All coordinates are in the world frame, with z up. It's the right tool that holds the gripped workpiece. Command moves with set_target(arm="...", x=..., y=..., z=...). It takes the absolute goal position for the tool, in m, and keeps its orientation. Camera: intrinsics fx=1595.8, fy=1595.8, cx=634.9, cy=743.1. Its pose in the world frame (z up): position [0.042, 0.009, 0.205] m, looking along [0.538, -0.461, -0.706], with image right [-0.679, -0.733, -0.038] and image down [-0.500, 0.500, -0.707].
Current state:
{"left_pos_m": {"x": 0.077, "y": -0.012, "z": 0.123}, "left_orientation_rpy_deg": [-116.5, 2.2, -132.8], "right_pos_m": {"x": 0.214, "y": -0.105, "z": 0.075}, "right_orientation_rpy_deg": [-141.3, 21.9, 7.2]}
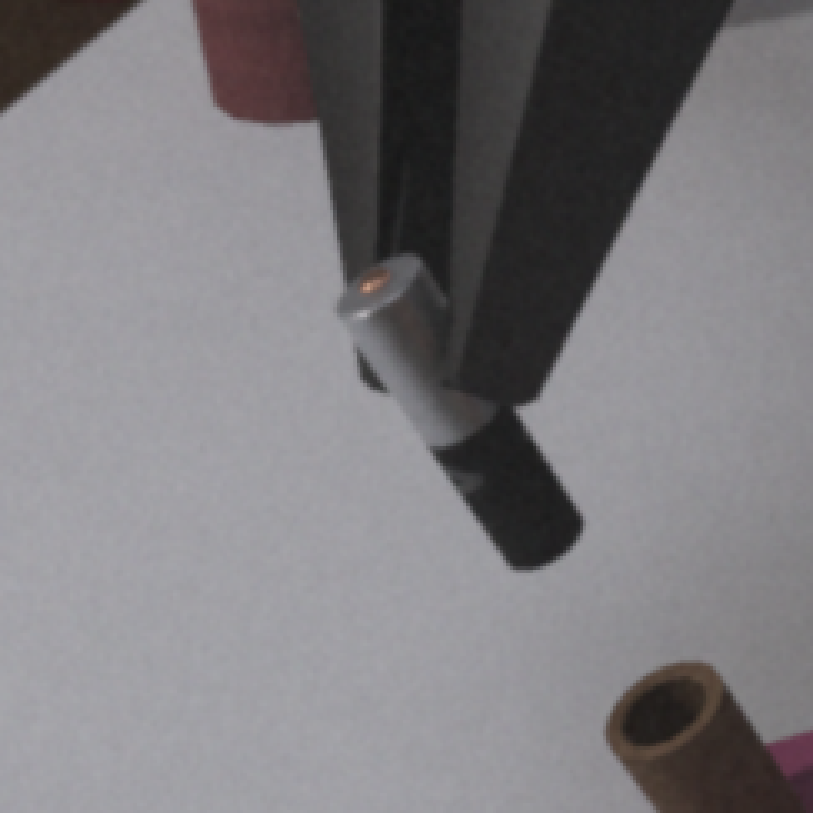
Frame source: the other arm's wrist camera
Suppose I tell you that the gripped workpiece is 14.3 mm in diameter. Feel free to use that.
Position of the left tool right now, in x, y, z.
{"x": 0.077, "y": -0.012, "z": 0.123}
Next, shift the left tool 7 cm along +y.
set_target(arm="left", x=0.077, y=0.058, z=0.123)
